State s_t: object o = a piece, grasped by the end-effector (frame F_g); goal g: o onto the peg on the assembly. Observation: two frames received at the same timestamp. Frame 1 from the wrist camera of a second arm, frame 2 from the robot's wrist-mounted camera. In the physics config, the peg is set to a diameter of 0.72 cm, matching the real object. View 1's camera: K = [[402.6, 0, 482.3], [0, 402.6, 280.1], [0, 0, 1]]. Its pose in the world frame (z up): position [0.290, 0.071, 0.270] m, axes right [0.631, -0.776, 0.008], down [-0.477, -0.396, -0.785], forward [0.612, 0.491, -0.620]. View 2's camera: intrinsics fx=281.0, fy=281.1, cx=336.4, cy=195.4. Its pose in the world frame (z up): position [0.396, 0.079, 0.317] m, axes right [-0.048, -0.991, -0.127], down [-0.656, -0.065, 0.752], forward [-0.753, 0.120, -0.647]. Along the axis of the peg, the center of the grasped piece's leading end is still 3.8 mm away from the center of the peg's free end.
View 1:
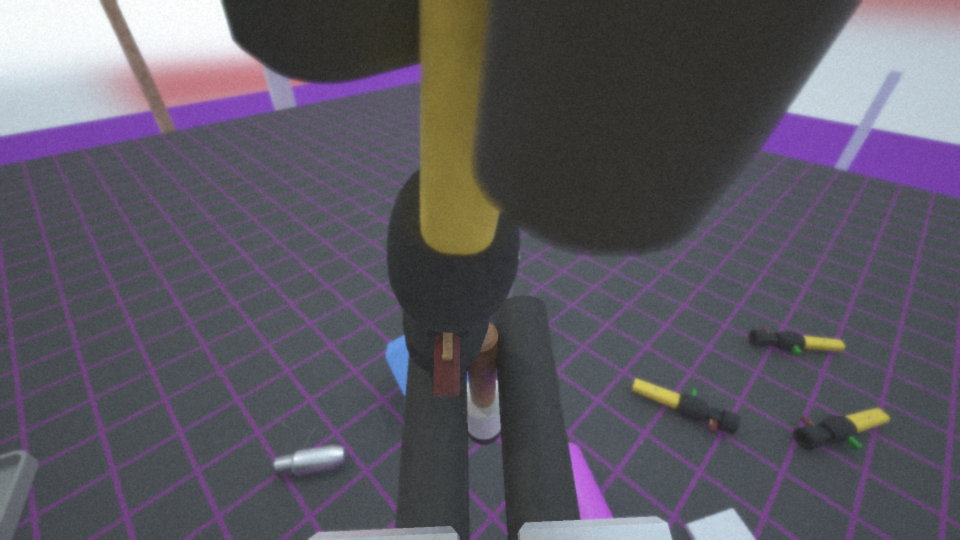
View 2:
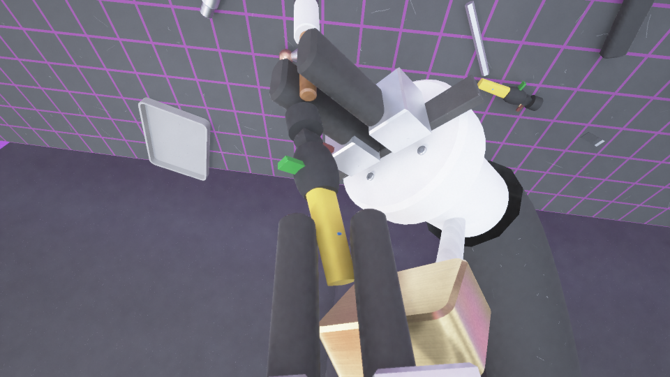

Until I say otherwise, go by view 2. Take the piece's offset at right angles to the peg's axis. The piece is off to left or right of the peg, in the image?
Left

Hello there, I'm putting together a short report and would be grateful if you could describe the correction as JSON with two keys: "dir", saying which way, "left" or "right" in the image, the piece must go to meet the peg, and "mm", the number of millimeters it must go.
{"dir": "right", "mm": 3}

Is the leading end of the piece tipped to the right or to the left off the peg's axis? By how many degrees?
left, 10°

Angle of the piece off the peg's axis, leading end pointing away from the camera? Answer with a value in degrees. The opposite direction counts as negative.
1

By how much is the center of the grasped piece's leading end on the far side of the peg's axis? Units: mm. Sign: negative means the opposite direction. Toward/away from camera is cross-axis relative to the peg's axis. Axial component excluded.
7
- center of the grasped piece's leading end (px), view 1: (444, 337)
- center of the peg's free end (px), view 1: (480, 333)
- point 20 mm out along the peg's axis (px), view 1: (478, 278)
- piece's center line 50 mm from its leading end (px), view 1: (465, 134)
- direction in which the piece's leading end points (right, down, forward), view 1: [-0.12, 0.46, 0.88]
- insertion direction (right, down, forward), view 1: [0.01, 0.56, 0.83]
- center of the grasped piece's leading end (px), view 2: (302, 114)
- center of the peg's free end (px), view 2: (308, 96)
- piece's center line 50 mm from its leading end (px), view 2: (326, 217)
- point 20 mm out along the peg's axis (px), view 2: (309, 133)
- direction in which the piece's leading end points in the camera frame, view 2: [-0.23, -0.86, 0.45]
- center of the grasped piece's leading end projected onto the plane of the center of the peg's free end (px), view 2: (301, 108)
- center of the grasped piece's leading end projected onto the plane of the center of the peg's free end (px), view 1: (446, 345)

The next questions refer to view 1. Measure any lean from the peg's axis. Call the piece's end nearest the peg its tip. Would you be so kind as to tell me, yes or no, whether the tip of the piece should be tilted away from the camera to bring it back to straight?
No
